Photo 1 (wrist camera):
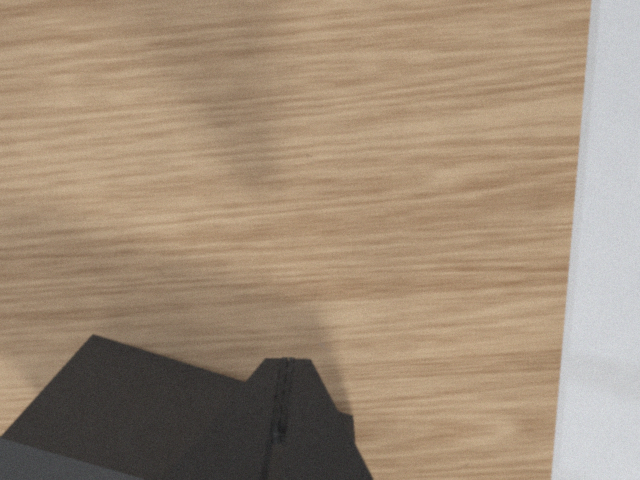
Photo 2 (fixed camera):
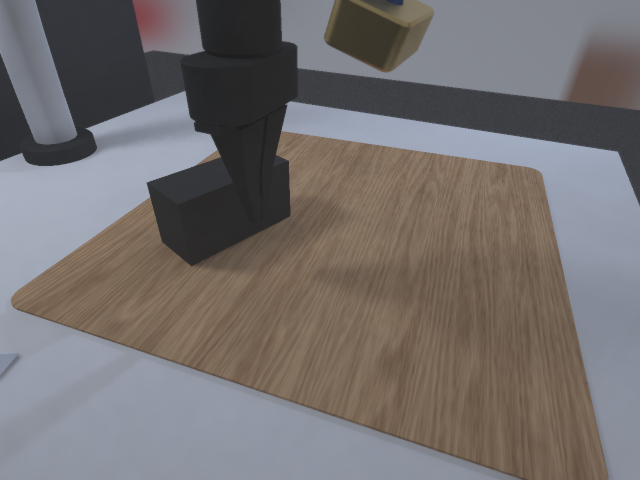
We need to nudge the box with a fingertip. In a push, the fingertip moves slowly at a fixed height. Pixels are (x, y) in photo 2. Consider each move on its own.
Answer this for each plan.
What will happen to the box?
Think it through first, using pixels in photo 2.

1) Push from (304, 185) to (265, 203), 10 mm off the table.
Center of mass: (225, 201)
The line of the push goes through the center of mass.
That leaves almost no lever to turn it.
Answer: It slides along with almost no turn.

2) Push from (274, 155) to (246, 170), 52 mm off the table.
Center of mass: (225, 201)
The line of the push goes through the center of mass.
That leaves almost no lever to turn it.
Answer: It slides along with almost no turn.

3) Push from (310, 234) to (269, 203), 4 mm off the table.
Center of mass: (225, 201)
Looking along the push, its line passes 57 mm right of the center of mass.
Pushing on the right turns it counterclockwise.
Answer: It slides, and turns counterclockwise by about 30° (seen from above).
